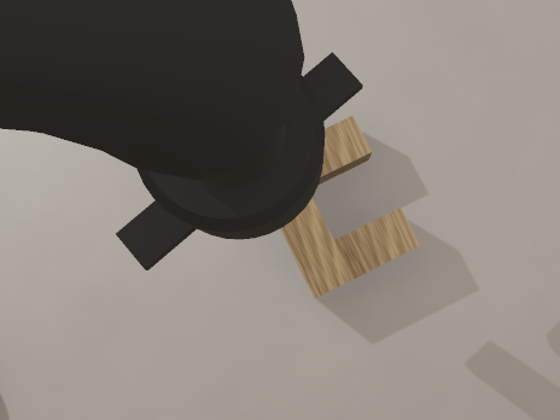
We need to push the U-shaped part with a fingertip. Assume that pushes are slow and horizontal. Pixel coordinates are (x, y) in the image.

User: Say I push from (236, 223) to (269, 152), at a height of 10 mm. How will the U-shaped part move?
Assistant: It slides, and turns clockwise by about 20° (seen from above).
